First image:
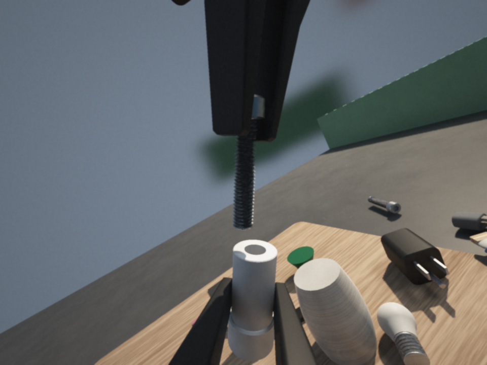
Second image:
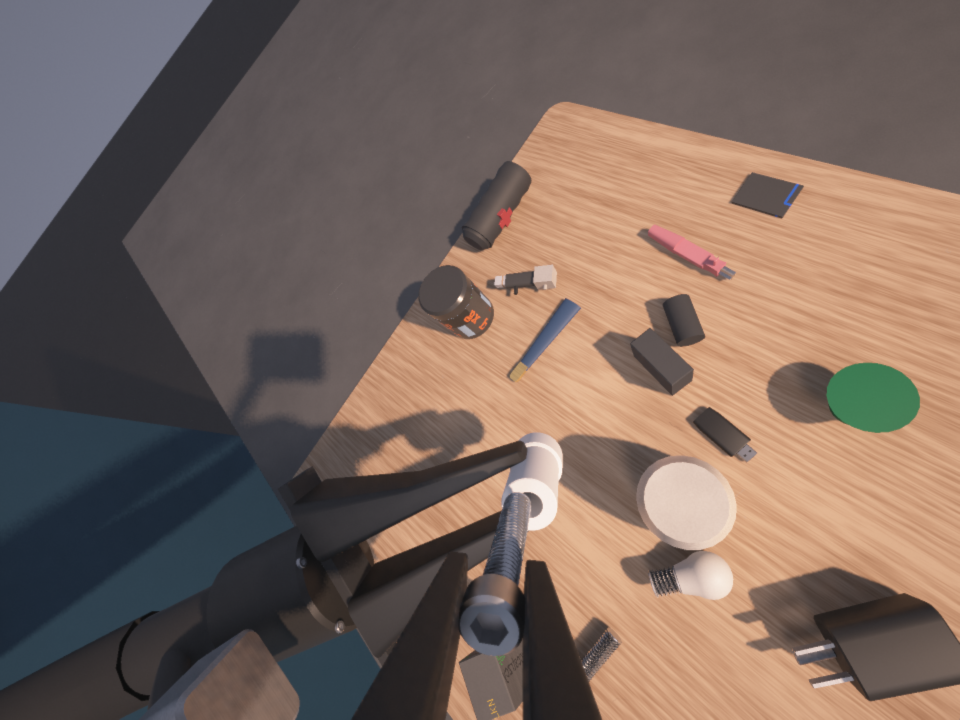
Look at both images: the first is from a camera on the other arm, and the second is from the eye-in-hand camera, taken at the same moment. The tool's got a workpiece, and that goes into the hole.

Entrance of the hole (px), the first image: [255, 249]
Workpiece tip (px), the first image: [242, 226]
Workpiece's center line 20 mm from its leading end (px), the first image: [244, 185]
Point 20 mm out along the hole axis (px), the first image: [257, 210]
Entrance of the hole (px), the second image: [528, 505]
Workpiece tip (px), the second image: [518, 504]
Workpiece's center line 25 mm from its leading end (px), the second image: [508, 543]
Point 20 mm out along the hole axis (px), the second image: [523, 533]
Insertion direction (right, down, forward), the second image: [0.20, -0.16, 0.97]
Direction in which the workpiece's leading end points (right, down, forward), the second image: [0.20, -0.16, 0.97]
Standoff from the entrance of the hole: 11.5 mm
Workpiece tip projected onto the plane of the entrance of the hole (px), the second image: [521, 489]
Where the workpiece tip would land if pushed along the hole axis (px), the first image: [241, 247]

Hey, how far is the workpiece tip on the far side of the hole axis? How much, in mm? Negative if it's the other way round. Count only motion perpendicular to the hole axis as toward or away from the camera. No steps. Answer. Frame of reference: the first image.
+0.7

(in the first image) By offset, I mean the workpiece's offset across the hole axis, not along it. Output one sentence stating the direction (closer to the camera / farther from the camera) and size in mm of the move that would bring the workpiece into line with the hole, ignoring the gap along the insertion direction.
Move it 0.7 mm closer to the camera.

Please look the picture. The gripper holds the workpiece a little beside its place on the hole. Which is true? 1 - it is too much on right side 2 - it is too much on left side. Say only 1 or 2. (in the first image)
2

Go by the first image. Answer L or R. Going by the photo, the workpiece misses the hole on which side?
L
